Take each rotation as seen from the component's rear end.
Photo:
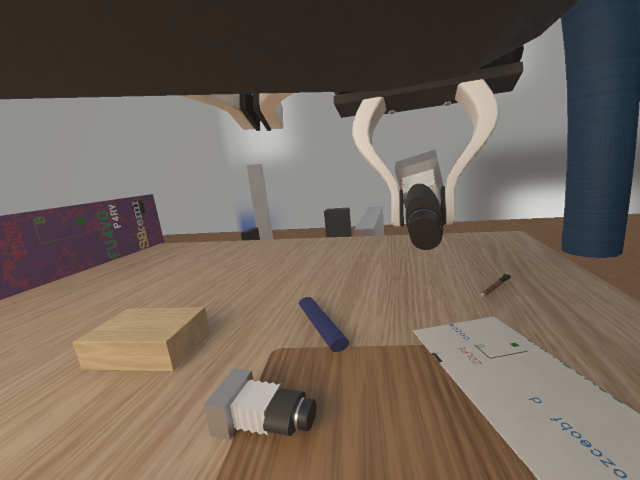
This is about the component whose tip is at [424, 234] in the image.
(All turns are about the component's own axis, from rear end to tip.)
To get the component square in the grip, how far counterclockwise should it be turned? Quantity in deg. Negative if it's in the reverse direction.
+13
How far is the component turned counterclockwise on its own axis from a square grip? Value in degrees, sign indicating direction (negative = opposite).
-13
